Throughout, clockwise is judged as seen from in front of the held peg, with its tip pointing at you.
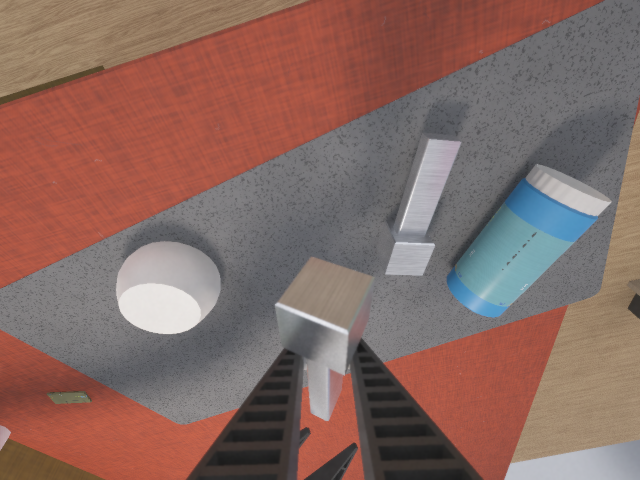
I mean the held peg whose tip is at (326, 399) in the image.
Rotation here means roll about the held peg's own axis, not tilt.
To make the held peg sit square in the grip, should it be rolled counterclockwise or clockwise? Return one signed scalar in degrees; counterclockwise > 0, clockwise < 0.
-27
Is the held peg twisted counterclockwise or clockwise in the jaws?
Counterclockwise
